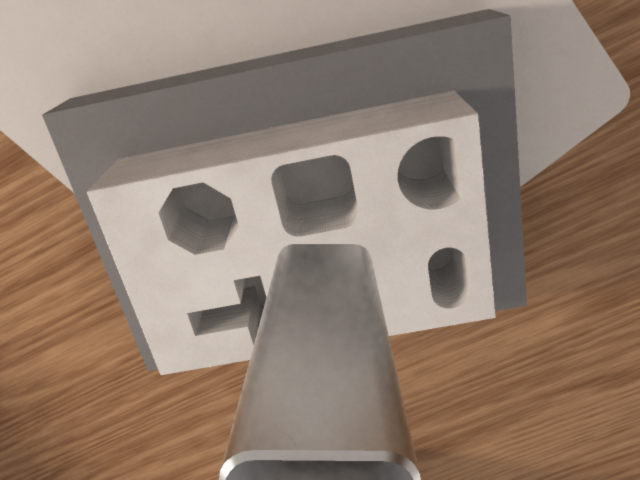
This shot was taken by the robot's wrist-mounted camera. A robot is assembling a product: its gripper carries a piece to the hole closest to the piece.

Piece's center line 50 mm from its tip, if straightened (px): (326, 368)
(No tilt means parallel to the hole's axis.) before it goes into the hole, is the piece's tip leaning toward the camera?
no
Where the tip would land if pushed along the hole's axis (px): (322, 218)
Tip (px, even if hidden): (324, 287)
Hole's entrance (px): (315, 197)
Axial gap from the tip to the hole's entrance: 66.5 mm
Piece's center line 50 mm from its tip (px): (323, 346)
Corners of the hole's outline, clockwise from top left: (267, 167), (347, 152), (361, 225), (285, 239)
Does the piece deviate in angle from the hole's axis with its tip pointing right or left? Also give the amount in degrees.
Right, 1 degree
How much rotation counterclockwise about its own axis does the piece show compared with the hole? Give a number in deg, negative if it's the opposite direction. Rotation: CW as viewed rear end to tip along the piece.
-11
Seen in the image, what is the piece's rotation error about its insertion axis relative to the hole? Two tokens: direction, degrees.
clockwise 11
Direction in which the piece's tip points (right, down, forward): [0.01, -0.28, 0.96]
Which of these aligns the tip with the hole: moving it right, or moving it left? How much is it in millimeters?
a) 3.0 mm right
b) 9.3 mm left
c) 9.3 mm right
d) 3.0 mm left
d
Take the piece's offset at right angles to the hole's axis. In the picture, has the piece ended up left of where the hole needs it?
No
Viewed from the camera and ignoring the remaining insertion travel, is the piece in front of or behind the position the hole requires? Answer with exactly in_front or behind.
behind
